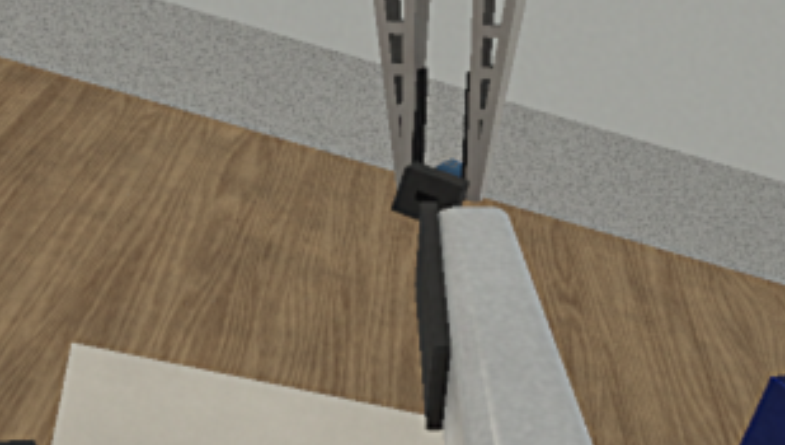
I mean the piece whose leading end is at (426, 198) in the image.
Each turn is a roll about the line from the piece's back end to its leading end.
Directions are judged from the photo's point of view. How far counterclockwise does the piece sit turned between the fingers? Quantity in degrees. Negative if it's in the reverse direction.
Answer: -16

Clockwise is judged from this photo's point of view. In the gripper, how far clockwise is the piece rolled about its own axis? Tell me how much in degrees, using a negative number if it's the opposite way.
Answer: 16

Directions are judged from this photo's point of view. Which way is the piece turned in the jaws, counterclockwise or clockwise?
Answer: clockwise
